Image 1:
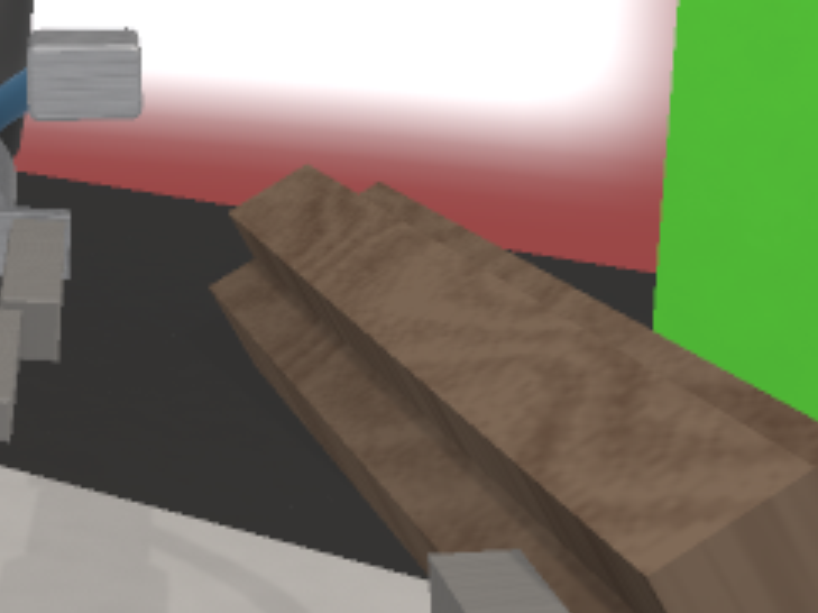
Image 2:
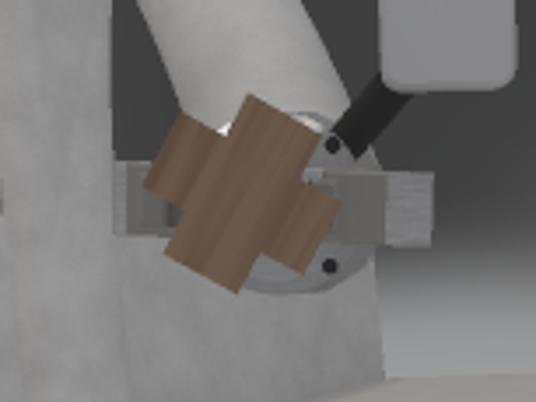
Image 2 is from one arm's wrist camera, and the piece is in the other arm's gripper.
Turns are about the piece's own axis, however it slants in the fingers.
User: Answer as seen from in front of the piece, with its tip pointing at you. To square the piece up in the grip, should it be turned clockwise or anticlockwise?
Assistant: anticlockwise
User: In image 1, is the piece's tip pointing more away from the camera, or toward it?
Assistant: away
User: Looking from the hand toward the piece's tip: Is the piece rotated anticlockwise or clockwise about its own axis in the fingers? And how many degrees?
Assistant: 27° anticlockwise
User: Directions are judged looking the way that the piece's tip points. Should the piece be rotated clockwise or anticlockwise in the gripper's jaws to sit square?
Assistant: clockwise
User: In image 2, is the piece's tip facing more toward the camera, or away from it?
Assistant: toward
